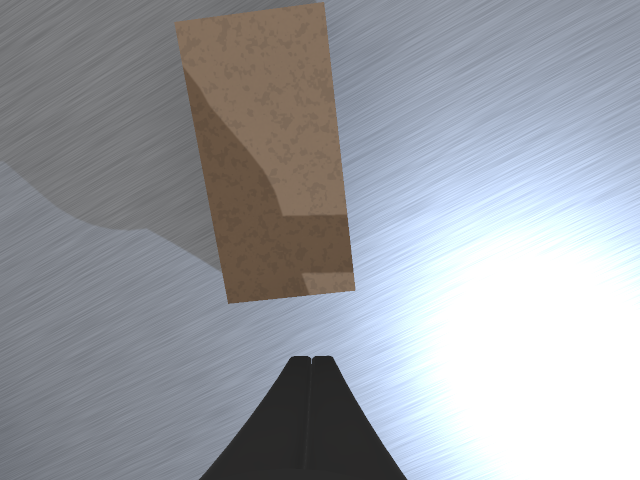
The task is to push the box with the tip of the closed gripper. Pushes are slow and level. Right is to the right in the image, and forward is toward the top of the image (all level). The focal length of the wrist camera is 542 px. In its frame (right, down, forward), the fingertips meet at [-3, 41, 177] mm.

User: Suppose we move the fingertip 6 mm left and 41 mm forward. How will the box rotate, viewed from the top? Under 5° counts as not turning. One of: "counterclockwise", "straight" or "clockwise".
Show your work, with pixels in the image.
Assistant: The push goes from [312, 365] to [292, 246].
In the image, it goes mostly up.
The center of mass is at [278, 153]. Projected to the push's height, it's at [276, 157].
The push's line passes through the center of mass.
Pushing up, through the center of mass, slides it with almost no turn.
Answer: straight

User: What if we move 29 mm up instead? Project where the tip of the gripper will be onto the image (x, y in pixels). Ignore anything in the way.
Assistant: [308, 421]

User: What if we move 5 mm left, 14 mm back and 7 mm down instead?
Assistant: [299, 389]
